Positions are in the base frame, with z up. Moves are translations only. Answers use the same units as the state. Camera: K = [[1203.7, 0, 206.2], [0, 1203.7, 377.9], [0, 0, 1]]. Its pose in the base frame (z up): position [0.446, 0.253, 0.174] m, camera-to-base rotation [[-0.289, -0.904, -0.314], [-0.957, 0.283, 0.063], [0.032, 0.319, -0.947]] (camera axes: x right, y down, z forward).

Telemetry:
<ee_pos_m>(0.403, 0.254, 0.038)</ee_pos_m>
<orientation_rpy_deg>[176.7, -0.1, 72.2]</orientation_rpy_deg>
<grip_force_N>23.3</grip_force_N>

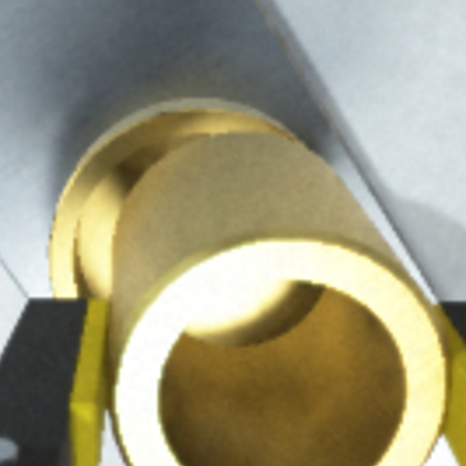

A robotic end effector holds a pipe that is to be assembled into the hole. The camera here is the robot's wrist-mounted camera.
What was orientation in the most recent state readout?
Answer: [176.7, -0.1, 72.2]

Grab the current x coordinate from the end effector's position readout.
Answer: 0.403

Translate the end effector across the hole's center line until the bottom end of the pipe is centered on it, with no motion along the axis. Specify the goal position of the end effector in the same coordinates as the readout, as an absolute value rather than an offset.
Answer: (0.402, 0.260, 0.038)
